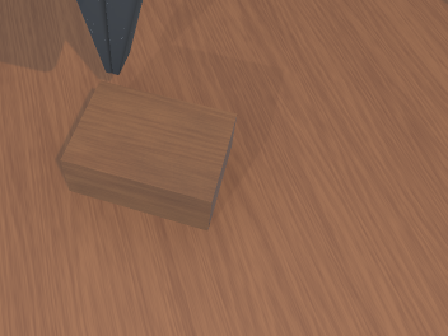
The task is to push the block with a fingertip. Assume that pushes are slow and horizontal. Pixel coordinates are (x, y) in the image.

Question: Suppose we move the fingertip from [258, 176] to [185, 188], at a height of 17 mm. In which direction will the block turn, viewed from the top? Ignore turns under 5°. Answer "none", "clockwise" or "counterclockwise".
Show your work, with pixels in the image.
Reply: In the image, it goes mostly left.
The center of mass is at [151, 152].
The push's line passes below the center of mass.
Pushing left, below the center of mass, turns it clockwise.
Answer: clockwise
